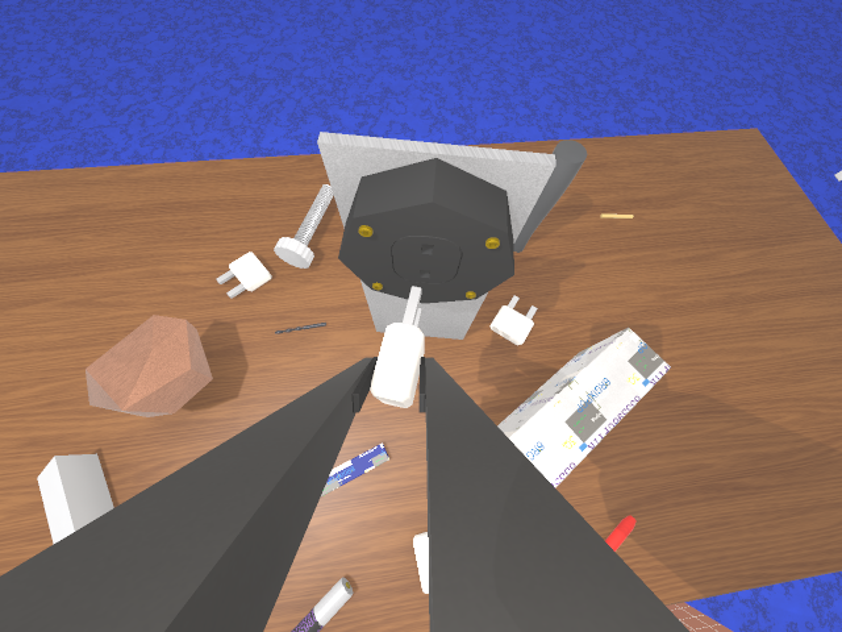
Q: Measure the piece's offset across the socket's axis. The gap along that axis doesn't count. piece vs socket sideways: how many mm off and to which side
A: 2.2 mm, left
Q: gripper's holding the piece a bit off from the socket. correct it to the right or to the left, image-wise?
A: to the right
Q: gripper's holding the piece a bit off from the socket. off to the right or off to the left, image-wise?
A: to the left
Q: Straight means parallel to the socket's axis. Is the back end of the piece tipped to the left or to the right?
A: left
